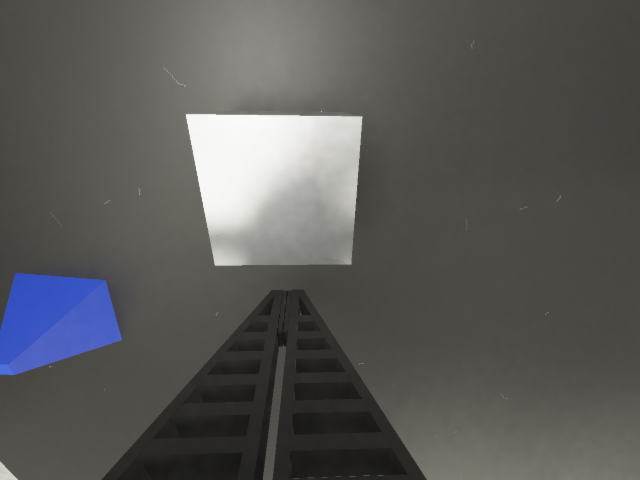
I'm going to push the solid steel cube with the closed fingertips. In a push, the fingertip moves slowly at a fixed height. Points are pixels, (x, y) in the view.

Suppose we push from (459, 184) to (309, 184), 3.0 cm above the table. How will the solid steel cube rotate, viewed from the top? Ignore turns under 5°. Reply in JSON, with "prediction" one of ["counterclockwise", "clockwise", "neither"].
{"prediction": "neither"}
